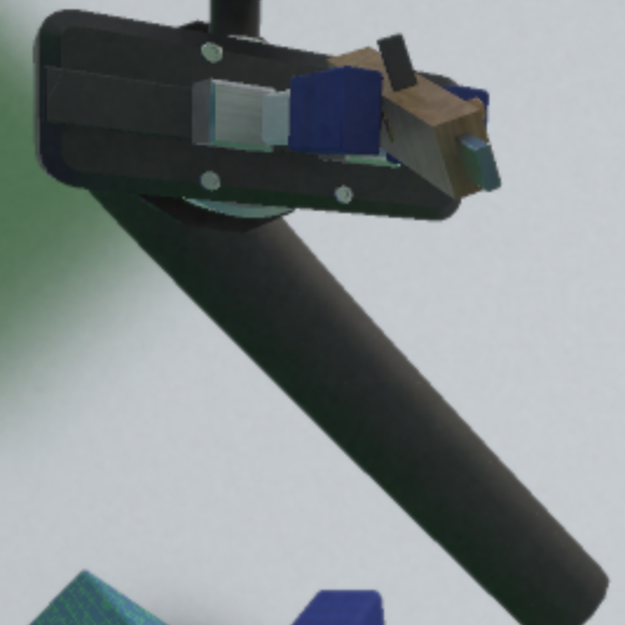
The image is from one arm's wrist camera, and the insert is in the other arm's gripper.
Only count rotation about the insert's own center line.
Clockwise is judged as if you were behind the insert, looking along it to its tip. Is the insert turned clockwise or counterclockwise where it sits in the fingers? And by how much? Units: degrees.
26° clockwise

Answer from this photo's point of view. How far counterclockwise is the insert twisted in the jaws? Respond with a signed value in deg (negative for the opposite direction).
26

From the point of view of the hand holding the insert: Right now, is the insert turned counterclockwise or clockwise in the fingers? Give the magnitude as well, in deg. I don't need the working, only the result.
26° clockwise
